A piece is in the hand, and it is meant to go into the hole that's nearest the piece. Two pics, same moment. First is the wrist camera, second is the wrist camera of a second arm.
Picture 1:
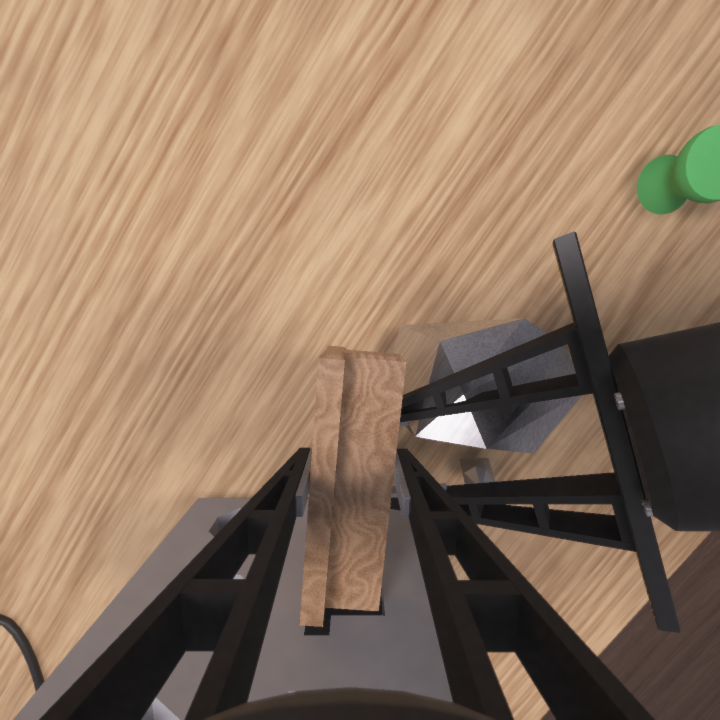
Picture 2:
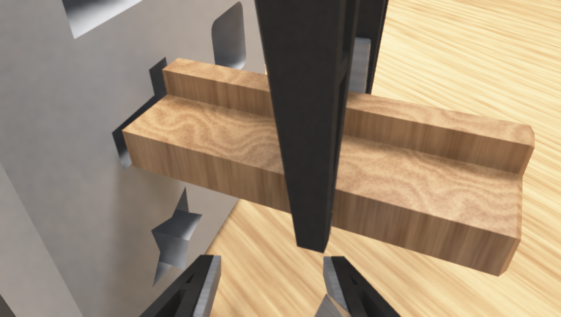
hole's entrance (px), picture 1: (346, 601)
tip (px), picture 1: (341, 598)
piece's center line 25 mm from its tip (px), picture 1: (346, 539)
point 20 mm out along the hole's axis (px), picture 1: (346, 554)
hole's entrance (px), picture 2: (148, 123)
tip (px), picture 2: (155, 121)
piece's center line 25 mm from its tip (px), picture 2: (231, 140)
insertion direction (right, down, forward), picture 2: [-0.94, -0.19, 0.28]
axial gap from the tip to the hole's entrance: 1.1 mm
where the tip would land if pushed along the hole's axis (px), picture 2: (152, 120)
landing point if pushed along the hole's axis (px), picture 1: (341, 600)
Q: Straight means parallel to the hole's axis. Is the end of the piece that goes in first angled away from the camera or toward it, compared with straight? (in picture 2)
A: away
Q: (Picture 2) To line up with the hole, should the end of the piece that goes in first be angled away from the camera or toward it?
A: toward
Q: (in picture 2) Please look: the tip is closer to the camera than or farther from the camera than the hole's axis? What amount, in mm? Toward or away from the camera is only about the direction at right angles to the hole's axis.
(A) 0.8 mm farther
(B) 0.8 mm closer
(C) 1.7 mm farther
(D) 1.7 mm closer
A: C
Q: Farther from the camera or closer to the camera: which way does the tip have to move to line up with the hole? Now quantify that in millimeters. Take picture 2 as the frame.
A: 1.7 mm closer
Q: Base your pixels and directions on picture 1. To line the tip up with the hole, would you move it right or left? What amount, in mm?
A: 2.0 mm right
